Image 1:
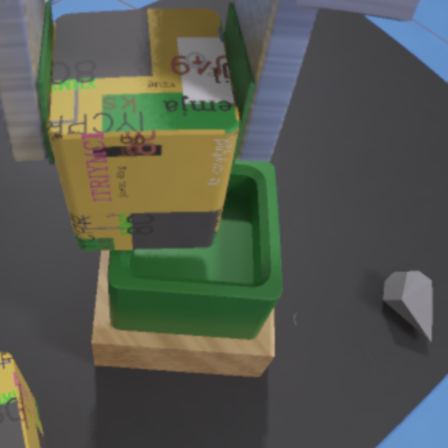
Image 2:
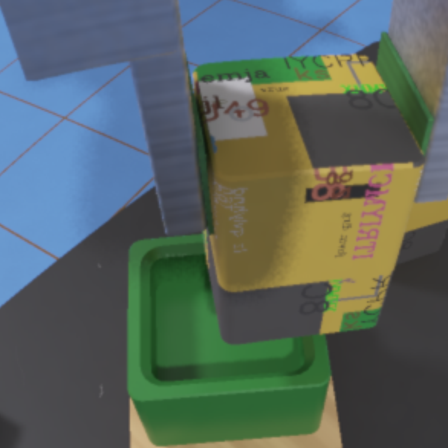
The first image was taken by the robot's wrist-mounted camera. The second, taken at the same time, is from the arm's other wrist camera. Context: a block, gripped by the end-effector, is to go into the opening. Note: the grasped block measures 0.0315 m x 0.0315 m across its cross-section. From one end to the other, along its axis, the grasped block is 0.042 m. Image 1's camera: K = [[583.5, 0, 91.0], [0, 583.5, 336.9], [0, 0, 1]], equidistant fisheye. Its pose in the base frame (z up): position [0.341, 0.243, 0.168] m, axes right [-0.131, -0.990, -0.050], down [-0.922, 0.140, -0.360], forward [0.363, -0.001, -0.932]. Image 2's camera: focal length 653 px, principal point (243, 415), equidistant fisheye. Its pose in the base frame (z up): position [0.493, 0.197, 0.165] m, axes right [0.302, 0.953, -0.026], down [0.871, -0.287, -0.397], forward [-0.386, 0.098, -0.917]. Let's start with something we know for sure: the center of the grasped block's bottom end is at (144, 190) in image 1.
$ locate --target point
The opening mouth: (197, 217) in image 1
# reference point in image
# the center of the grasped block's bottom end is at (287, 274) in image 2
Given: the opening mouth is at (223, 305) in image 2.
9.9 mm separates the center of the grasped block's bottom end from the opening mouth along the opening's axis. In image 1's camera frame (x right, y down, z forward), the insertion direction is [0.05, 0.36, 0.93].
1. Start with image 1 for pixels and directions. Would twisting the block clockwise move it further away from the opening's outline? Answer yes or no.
No

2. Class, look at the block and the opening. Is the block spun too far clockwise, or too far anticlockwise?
anticlockwise

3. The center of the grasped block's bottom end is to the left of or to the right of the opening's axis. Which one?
Left

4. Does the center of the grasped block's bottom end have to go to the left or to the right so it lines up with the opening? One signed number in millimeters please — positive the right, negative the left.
13.6

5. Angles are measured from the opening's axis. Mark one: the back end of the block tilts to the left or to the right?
left

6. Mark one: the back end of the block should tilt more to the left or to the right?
right

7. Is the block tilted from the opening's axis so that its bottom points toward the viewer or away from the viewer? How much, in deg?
Away, 4 deg

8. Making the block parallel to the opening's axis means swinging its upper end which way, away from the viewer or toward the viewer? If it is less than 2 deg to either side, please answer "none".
Away

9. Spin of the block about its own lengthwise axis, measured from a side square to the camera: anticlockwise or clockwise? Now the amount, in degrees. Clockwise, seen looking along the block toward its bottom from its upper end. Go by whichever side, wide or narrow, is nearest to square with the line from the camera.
Anticlockwise, 1 deg

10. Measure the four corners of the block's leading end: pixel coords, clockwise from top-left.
(80, 142), (203, 138), (214, 246), (78, 250)

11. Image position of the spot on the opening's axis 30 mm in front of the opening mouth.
(212, 140)

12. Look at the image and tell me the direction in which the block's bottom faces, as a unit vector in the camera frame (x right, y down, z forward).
[0.09, 0.30, 0.95]

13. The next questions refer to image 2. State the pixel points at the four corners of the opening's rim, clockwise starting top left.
(148, 253), (289, 242), (307, 365), (149, 378)

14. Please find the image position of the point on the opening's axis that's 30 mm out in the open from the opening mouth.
(214, 215)

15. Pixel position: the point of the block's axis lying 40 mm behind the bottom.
(301, 118)

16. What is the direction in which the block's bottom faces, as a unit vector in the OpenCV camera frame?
[-0.01, 0.46, 0.89]

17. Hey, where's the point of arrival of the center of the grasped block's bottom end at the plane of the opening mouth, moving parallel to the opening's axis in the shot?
(285, 301)

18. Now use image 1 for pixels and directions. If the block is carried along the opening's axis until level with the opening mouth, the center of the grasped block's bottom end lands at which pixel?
(143, 213)
